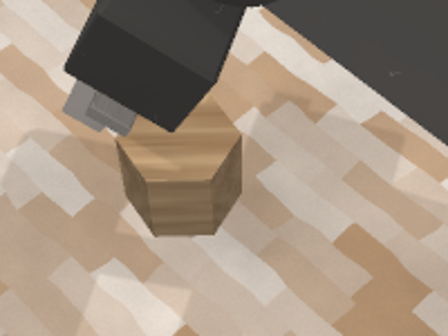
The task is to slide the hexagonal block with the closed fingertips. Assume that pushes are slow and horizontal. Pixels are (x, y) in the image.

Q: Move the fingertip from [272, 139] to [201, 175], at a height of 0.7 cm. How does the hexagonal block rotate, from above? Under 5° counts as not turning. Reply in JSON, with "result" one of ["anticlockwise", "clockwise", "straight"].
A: {"result": "straight"}
